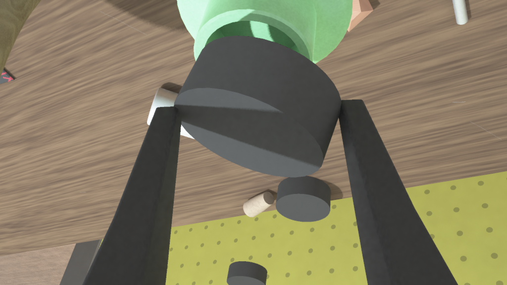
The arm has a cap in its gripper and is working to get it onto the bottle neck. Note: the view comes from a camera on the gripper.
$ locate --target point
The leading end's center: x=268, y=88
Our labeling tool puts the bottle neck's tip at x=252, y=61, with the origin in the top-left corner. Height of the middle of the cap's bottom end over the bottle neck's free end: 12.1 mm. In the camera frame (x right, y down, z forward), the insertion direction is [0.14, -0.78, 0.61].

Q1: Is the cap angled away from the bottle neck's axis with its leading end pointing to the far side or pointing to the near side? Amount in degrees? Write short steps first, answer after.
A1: If it were straight, the cap would be seen about 46° from end-on
It's seen about 59° from end-on
Its back end leans 59 - 46 = 13° to the far side, so its leading end points to the near side
Answer: 13 deg to the near side
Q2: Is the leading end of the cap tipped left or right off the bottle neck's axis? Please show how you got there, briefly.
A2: Leading end at x=268, y=88
10 mm back along its center line: x=254, y=118
If it were straight, that would be at x=263, y=116
The difference has a component of 8.1 px left
At about 3.95 px/mm, that's 8.1 / 3.95 = 2.1 mm
Its back end leans asin(2.1 / 10) = 12° that way, so its leading end points right
Answer: right
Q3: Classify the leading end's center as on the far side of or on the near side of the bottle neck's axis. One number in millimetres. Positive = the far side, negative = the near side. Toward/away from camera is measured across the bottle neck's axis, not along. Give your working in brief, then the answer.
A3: Leading end at x=268, y=88, bottle neck at x=252, y=61
Gap along the axis ≈ 12.1 mm
Pushed straight on, it lands at x=273, y=57
Its miss has a component of 7.8 px to the near side
Scale that way ≈ 2.66 px/mm
Offset = 7.8 / 2.66 = 2.9 mm
Answer: -2.9
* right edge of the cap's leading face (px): x=339, y=114
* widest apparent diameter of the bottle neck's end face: 115 px
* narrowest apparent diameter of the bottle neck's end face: 86 px
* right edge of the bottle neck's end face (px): x=308, y=71
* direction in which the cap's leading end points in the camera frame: [0.36, -0.84, 0.41]
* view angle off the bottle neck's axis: 43 deg
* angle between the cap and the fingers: 29 deg
